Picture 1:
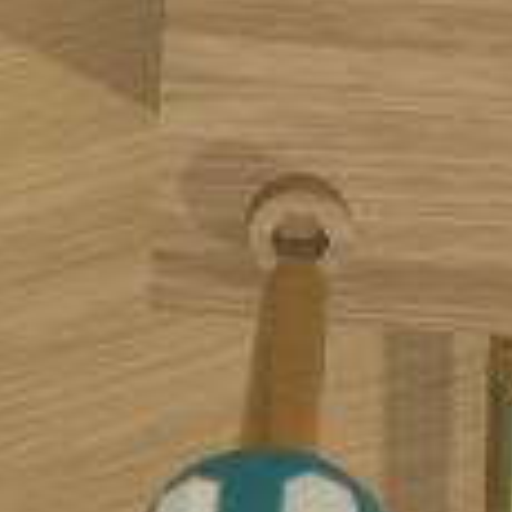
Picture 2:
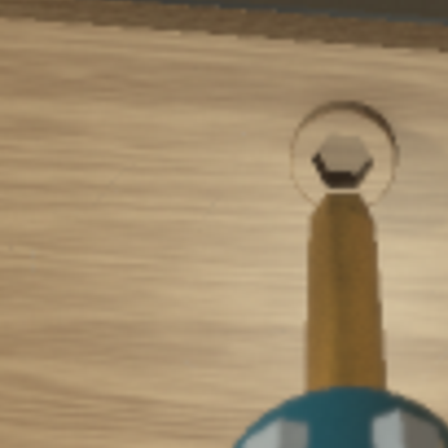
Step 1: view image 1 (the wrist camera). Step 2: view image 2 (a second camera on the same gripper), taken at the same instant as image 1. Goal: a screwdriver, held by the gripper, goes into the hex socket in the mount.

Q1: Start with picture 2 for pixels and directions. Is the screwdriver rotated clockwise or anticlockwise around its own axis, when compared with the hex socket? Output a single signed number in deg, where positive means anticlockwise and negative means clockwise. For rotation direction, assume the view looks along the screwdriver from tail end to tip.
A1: 0
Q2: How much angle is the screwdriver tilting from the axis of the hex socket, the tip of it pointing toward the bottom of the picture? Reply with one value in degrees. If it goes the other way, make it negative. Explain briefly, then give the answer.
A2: Tip at (342, 218)
50 mm back along its center line: (345, 364)
If it were straight, that would be at (329, 332)
The difference has a component of 32.5 px toward the bottom of the picture
At about 8.4 px/mm, that's 32.5 / 8.4 = 3.9 mm
Its tail end leans asin(3.9 / 50) = 4° that way, so its tip points toward the top of the picture
Answer: -4
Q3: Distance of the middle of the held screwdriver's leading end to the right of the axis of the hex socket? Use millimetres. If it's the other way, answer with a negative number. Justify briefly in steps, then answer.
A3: Tip at (342, 218), hex socket at (342, 162)
Gap along the axis ≈ 22.6 mm
Pushed straight in, it lands at (346, 180)
Its miss has a component of 3.1 px to the right
Scale that way ≈ 6.67 px/mm
Offset = 3.1 / 6.67 = 0.5 mm
Answer: 0.5
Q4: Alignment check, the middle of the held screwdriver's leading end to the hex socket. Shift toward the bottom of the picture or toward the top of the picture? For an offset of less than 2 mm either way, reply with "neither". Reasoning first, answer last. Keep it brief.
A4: Tip at (342, 218), hex socket at (342, 162)
Gap along the axis ≈ 22.6 mm
Pushed straight in, it lands at (346, 180)
Its miss has a component of 18.1 px toward the bottom of the picture
Scale that way ≈ 6.47 px/mm
Offset = 18.1 / 6.47 = 2.8 mm
Answer: Up
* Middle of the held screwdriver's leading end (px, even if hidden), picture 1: (296, 283)
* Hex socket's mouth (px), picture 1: (299, 240)
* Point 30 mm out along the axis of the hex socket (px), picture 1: (300, 323)
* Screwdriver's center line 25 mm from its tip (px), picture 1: (289, 347)
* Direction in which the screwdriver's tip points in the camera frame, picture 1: [0.00, -0.29, 0.96]
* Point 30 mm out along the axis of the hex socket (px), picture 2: (336, 212)
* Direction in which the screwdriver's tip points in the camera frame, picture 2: [-0.08, -0.33, 0.94]
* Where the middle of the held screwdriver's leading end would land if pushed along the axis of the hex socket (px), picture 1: (296, 223)
